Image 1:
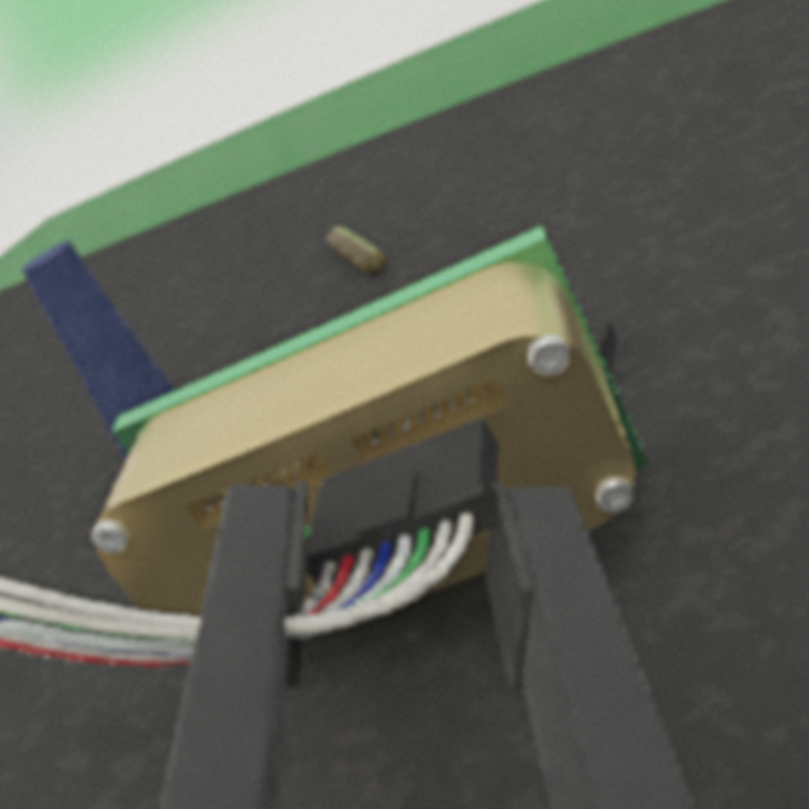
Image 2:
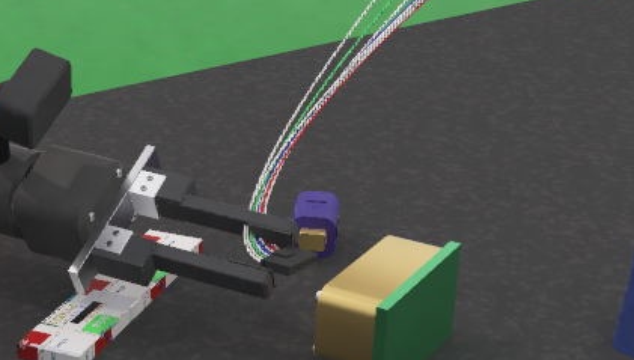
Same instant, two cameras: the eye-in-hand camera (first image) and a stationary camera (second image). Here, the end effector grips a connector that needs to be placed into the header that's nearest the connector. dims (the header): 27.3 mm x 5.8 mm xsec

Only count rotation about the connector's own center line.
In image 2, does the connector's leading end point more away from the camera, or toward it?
Toward

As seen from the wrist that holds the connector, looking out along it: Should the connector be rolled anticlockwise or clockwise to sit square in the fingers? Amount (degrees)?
Clockwise, 32°

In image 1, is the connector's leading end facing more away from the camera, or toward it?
Away

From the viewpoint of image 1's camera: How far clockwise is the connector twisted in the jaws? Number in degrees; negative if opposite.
-32

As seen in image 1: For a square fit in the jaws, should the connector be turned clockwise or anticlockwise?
Clockwise
